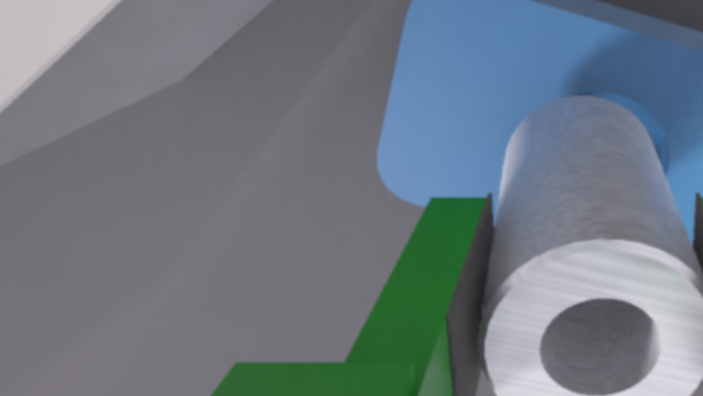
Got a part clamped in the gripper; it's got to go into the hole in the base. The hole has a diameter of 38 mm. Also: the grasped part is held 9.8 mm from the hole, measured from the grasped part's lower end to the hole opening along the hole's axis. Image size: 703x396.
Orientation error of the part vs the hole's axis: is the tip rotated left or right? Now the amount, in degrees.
4° left
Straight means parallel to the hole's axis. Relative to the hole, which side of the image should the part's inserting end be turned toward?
Right
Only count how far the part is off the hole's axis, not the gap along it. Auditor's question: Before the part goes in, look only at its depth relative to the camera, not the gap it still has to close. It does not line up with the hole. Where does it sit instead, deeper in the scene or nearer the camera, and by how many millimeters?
Nearer the camera, 2.9 mm
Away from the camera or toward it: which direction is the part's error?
Toward the camera.
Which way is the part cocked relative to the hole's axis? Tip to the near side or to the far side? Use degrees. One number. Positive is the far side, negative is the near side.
-1
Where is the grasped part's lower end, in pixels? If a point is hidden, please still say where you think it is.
(580, 166)
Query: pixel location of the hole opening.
(597, 160)
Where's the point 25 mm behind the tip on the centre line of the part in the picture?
(586, 220)
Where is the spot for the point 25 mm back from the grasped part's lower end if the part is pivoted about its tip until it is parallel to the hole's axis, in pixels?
(578, 218)
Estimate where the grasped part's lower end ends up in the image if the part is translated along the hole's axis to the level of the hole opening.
(581, 150)
